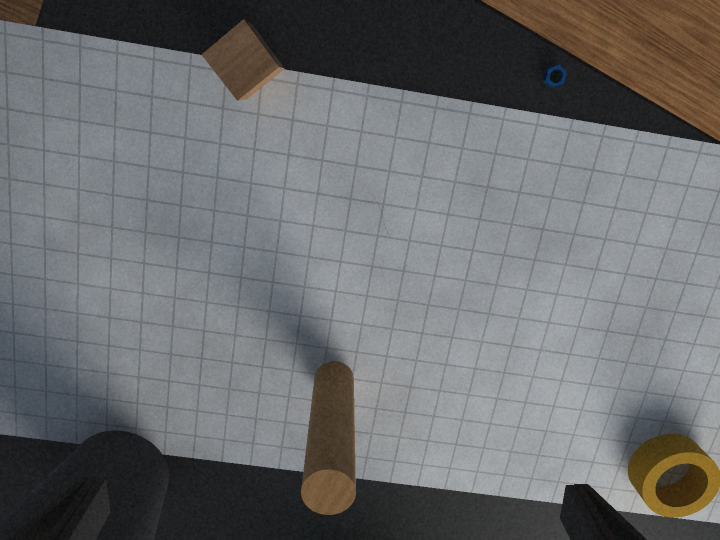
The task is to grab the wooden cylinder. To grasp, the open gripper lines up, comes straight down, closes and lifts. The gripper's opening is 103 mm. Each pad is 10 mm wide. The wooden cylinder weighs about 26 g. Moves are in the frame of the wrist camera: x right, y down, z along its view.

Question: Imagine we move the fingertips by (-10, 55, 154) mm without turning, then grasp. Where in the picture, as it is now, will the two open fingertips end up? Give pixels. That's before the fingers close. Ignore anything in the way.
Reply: (226, 482) and (432, 485)

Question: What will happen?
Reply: The fingers miss it, and close on air.

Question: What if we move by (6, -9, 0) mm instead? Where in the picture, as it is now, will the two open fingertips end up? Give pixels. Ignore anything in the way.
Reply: (136, 456) and (588, 463)

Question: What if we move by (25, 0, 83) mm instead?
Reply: (276, 405) and (549, 410)
